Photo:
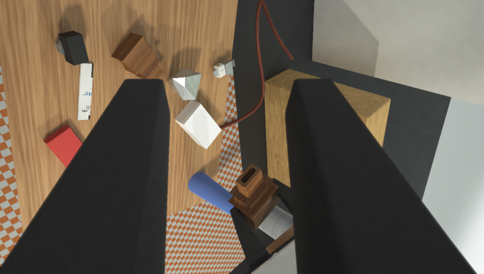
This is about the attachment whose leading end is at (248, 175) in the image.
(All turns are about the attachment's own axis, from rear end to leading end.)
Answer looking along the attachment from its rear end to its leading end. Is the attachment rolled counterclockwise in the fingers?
No
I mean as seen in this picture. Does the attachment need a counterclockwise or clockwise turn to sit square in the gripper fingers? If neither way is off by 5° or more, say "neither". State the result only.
Clockwise
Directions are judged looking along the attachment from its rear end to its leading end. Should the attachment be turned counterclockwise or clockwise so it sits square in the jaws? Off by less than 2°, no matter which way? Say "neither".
Counterclockwise
